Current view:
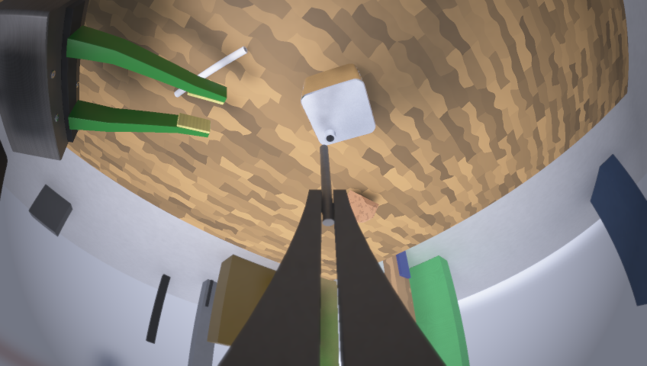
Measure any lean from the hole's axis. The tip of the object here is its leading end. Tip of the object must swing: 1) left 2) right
2
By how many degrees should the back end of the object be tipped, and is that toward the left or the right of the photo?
2°, toward the left.
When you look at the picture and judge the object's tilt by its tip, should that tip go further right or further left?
The tip should go further right.
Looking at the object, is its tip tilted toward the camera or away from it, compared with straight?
away
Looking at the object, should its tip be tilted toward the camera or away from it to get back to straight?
toward
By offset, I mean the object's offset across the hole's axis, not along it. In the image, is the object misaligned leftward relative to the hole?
Yes
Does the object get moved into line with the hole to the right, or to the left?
right
